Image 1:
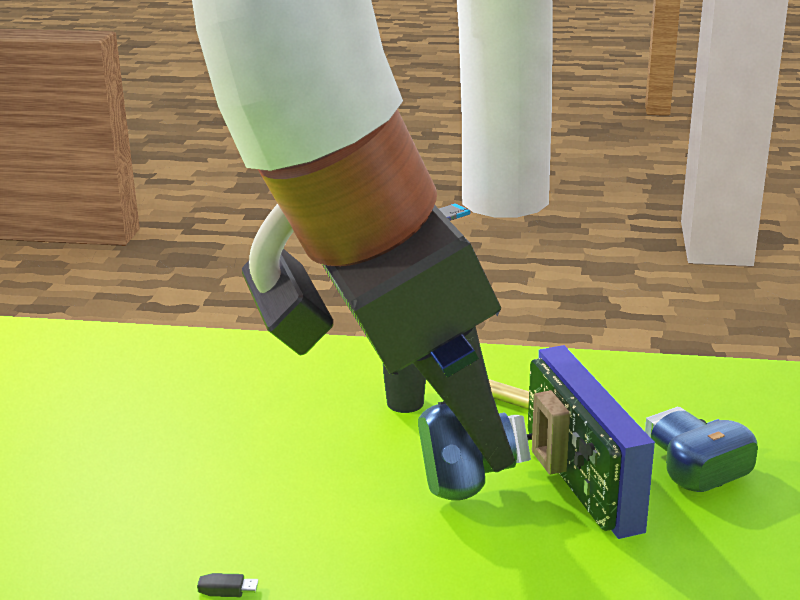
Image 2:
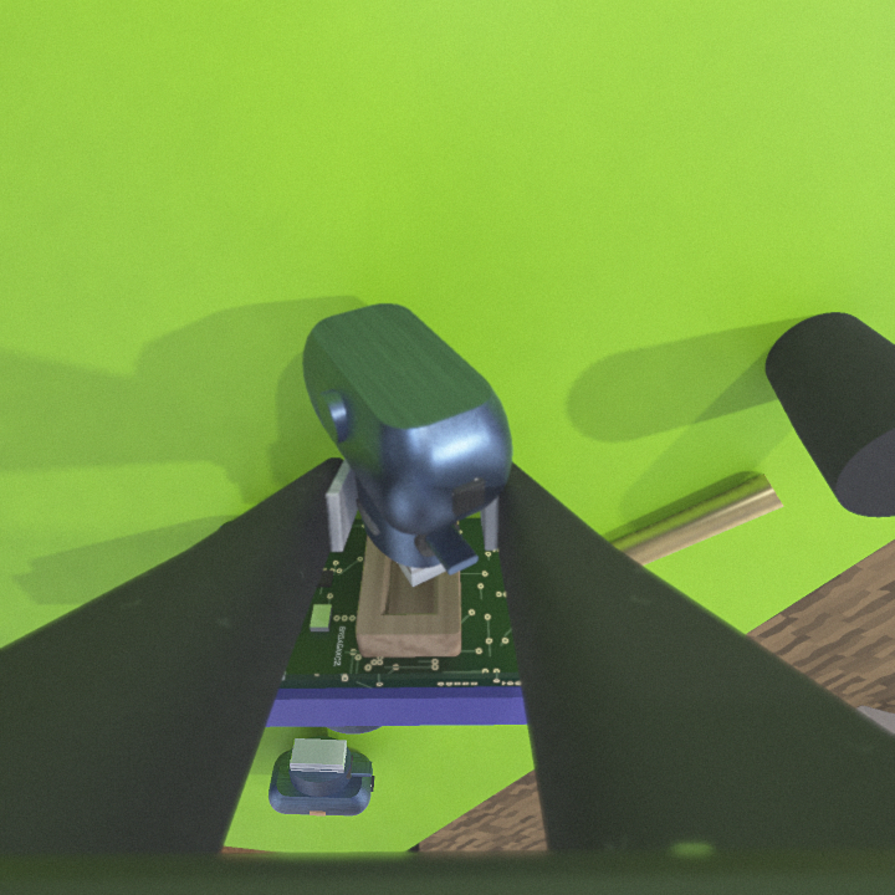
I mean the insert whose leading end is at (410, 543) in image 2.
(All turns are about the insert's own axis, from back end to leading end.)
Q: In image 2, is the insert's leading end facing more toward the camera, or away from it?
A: Away
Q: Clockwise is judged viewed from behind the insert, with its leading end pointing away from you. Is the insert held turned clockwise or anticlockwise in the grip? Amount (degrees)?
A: 30 degrees anticlockwise
